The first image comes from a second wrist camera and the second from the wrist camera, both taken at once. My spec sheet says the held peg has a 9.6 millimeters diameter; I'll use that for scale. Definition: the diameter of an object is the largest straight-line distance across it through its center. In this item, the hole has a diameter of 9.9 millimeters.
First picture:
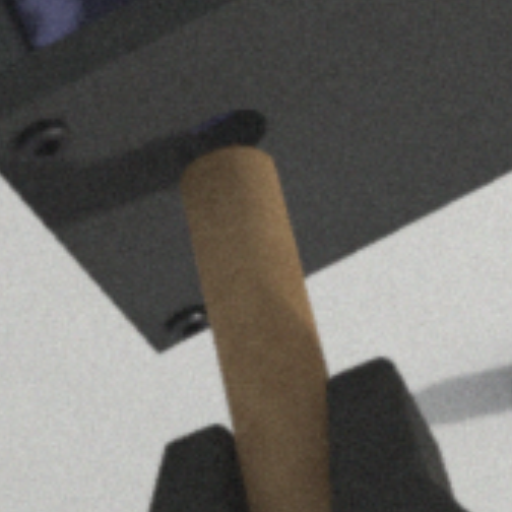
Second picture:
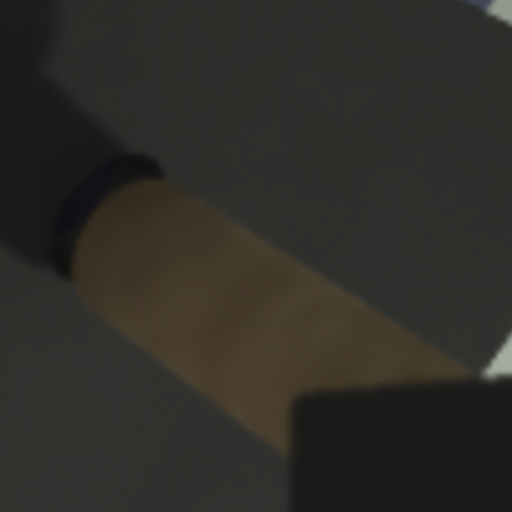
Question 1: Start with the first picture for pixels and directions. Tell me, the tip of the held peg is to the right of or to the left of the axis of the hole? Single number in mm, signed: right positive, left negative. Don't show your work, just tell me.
-0.9
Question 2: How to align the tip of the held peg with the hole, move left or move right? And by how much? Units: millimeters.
right, 0.9 mm
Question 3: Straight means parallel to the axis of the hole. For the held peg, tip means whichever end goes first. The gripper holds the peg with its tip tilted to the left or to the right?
The tip is tilted to the right.
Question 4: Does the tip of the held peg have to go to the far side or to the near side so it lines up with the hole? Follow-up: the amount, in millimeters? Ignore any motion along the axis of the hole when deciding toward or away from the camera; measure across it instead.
near side, 0.2 mm
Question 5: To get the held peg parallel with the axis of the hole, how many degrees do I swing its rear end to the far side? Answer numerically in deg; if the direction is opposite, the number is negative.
7
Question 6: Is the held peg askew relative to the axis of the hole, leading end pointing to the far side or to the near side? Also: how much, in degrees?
far side, 7°
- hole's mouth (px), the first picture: [222, 140]
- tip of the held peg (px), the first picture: [225, 168]
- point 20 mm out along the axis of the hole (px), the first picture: [301, 306]
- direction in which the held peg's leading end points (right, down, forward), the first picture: [-0.22, -0.74, 0.63]
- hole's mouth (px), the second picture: [106, 218]
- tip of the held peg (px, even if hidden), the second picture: [124, 241]
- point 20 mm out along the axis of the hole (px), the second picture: [313, 393]
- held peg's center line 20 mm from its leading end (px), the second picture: [326, 381]
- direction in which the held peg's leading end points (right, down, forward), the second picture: [-0.51, -0.51, 0.70]
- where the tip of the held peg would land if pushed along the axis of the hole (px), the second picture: [97, 218]
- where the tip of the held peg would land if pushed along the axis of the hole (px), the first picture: [214, 145]
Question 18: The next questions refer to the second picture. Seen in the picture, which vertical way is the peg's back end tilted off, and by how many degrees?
Up, 4°
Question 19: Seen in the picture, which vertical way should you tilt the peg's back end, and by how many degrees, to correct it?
Down, 4°
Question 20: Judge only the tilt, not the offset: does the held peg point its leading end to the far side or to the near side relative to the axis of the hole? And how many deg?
far side, 11°
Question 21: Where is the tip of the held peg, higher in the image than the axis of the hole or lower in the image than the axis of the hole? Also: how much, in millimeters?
lower, 0.4 mm
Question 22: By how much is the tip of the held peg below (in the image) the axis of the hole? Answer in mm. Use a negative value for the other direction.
0.4
